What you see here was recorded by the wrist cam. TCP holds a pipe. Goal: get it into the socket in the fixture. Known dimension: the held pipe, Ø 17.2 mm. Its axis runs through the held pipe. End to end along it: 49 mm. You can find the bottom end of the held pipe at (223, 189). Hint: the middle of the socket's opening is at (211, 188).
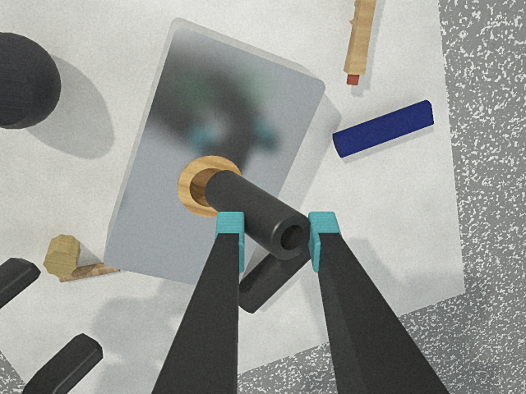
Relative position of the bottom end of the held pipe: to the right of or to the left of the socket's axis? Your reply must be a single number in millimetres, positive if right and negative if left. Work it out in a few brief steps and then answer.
Tip at (223, 189), socket at (211, 188)
Gap along the axis ≈ 5.3 mm
Pushed straight in, it lands at (221, 184)
Its miss has a component of 11.0 px right
Scale that way ≈ 2.39 px/mm
Offset = 11.0 / 2.39 = 4.6 mm
Final answer: +4.6
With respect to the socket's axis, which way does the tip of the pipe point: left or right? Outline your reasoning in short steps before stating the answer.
Tip at (223, 189)
30 mm back along its center line: (262, 216)
If it were straight, that would be at (233, 225)
The difference has a component of 29.7 px right
At about 2.76 px/mm, that's 29.7 / 2.76 = 10.8 mm
Its tail end leans asin(10.8 / 30) = 21° that way, so its tip points left
Final answer: left
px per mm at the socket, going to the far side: 2.1
